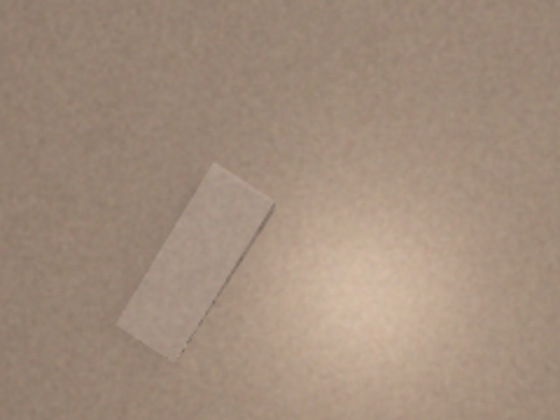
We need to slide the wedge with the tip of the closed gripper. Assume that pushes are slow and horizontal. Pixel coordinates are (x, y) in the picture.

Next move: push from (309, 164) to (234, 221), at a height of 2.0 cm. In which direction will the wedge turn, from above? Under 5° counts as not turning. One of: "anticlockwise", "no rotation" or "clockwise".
no rotation
